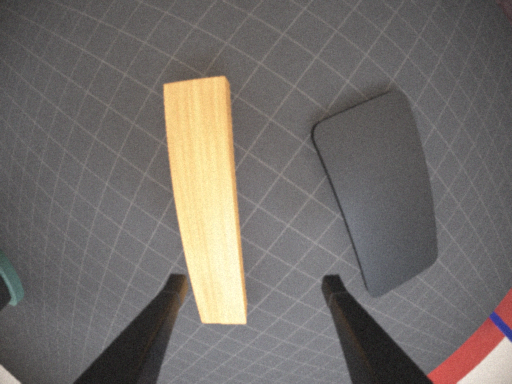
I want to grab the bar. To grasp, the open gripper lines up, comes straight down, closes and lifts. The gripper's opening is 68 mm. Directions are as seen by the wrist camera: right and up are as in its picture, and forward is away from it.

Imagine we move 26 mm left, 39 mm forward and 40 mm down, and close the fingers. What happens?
It's held firmly, and lifts cleanly.

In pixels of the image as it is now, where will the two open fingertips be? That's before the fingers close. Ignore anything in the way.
[172, 309] and [266, 314]

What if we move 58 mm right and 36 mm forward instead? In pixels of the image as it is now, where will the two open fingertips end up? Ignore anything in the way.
[291, 262] and [383, 256]

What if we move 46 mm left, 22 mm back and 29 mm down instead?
[101, 334] and [227, 357]

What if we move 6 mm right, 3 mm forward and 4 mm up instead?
[200, 273] and [332, 272]

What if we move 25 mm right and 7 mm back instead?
[234, 289] and [370, 282]

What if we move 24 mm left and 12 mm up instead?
[143, 256] and [275, 261]
